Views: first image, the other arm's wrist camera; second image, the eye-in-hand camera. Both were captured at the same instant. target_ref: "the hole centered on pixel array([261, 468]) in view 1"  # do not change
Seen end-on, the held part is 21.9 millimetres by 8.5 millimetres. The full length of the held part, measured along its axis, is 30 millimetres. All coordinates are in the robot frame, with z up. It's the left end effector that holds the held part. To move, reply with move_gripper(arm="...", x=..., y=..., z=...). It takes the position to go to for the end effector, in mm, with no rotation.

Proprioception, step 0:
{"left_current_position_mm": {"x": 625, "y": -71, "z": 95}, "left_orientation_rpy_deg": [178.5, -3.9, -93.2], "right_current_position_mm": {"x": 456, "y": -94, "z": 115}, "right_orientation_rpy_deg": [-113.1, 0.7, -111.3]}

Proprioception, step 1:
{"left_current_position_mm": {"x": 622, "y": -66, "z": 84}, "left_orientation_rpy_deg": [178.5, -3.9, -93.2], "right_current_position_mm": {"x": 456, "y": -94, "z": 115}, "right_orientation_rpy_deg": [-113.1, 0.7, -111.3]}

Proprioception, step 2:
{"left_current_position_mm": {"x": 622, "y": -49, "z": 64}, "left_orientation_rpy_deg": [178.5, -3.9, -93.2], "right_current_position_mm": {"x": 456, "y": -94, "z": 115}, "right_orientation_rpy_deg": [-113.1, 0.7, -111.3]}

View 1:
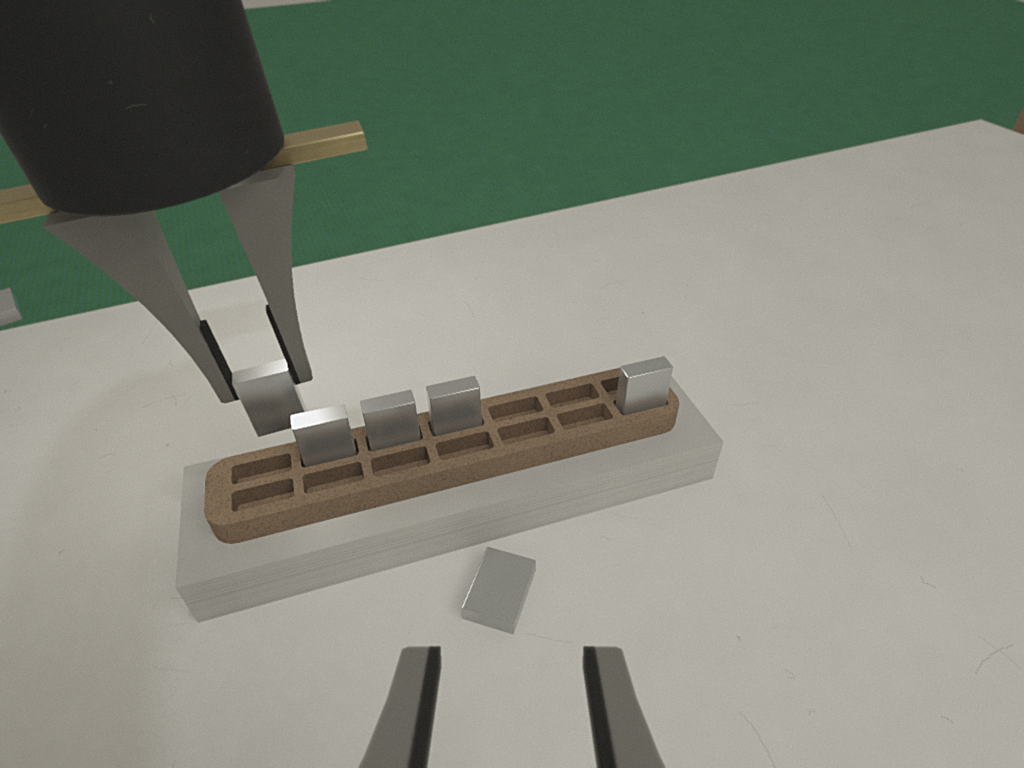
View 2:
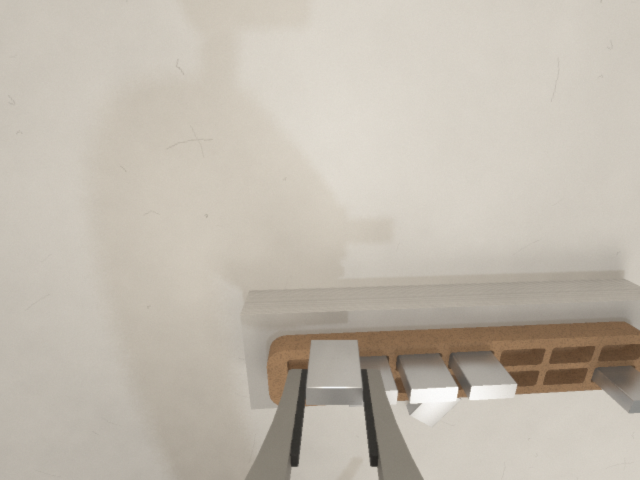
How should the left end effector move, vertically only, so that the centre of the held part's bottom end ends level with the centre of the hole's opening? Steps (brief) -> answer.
Now at {"x": 622, "y": -49, "z": 64}
Move by {"x": 0, "y": 0, "z": -6}
x: 622 + 0 = 622
y: -49 + 0 = -49
z: 64 - 6 = 58
So: move_gripper(arm="left", x=622, y=-49, z=58)

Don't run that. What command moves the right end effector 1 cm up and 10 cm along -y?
move_gripper(arm="right", x=456, y=-194, z=125)
